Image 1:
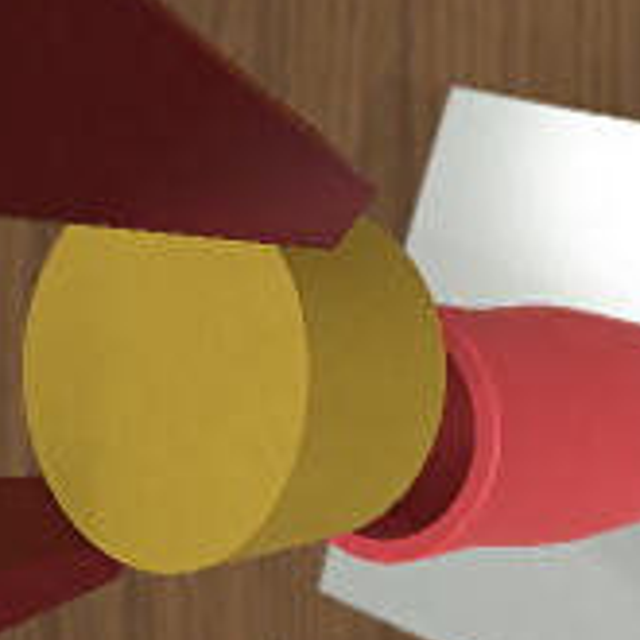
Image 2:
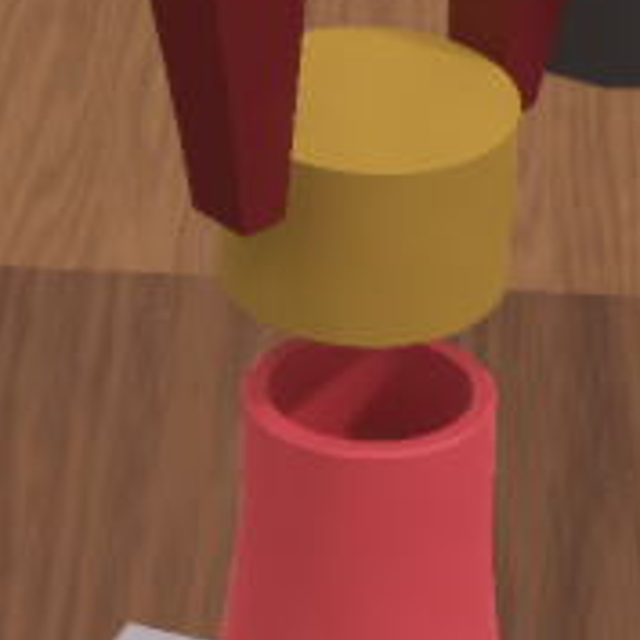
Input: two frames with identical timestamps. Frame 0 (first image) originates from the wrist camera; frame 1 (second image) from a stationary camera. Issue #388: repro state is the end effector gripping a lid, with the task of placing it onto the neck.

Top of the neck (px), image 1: (378, 430)
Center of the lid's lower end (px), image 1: (301, 370)
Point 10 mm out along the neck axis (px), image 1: (329, 431)
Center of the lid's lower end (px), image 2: (361, 270)
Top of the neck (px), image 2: (369, 388)
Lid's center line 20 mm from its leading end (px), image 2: (370, 127)
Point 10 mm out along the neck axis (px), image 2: (372, 316)
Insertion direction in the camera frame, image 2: [-0.01, 0.85, 0.53]
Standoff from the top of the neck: 1.27 cm
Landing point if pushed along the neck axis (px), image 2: (358, 360)
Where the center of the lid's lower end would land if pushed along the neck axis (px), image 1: (365, 374)

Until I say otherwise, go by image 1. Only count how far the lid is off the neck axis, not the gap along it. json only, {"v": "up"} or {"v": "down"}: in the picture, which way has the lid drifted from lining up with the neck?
{"v": "up"}

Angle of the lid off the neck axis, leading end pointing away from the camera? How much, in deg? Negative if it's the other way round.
1.1

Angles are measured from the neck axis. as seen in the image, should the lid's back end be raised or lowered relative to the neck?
it should be raised.

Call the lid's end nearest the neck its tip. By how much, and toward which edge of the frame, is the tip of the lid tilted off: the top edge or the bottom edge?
2.2° toward the top edge

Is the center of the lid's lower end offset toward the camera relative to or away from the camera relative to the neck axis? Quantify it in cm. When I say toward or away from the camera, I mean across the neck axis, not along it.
Away, 0.19 cm

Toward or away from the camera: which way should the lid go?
Toward the camera
